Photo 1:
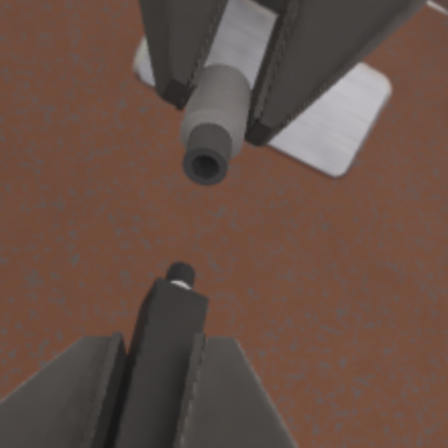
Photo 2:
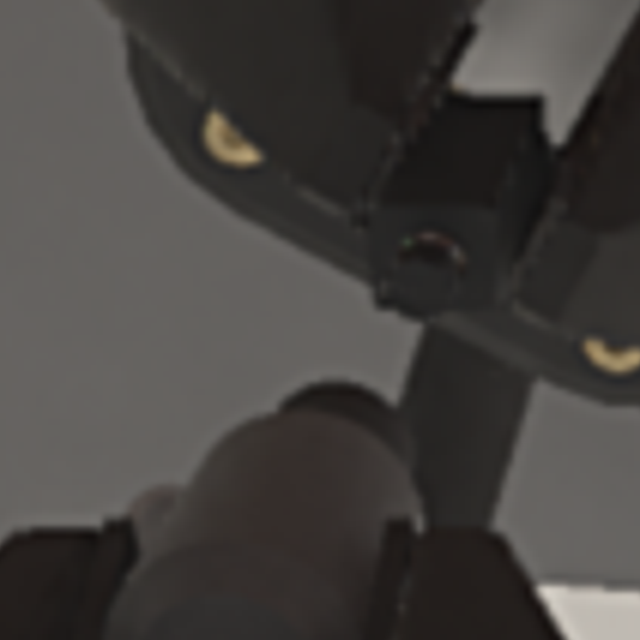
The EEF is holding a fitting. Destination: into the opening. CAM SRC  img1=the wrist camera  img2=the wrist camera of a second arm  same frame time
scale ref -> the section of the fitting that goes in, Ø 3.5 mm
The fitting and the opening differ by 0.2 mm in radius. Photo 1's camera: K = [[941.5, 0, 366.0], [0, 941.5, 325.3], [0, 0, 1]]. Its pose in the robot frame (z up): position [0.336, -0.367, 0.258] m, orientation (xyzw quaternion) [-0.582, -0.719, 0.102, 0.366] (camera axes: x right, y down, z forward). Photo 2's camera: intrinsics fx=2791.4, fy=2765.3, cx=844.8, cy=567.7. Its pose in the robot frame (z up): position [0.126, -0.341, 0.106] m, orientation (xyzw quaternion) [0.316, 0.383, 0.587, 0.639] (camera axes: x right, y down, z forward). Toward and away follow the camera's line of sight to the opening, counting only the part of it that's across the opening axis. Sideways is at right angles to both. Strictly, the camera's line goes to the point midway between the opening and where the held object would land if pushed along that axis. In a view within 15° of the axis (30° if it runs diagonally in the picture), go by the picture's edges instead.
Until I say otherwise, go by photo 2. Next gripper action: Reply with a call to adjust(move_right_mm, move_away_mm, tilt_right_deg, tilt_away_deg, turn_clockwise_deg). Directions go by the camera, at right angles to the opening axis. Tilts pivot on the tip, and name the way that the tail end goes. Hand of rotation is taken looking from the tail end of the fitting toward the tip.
adjust(0.0, 0.0, 0, 0, 0)
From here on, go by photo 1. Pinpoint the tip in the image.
(181, 272)
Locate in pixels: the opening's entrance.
(204, 167)
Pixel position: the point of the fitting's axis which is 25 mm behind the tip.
(147, 421)
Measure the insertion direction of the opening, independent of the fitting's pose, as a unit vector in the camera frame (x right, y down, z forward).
[0.00, -0.67, 0.74]
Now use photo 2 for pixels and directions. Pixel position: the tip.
(417, 291)
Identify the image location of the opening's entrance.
(339, 449)
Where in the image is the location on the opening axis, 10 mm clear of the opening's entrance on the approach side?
(375, 377)
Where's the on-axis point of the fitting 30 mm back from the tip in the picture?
(487, 151)
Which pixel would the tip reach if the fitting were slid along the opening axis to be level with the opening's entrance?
(339, 449)
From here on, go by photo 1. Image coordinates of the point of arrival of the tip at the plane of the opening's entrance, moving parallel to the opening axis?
(204, 167)
